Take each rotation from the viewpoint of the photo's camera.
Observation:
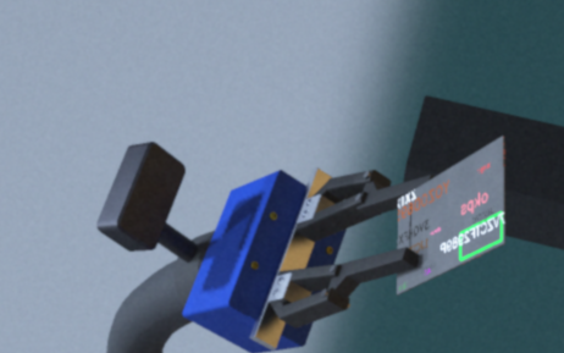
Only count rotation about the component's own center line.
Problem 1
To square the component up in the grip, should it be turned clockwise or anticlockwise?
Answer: Clockwise
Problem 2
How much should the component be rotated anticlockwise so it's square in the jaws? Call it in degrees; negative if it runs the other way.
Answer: -15
